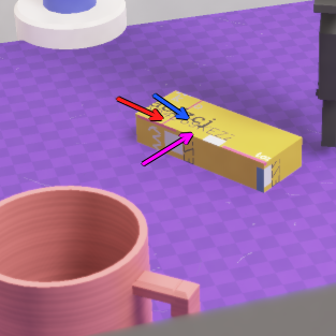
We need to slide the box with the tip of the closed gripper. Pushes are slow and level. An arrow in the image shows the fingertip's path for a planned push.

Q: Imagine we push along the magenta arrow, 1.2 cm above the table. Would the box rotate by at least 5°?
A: Yes
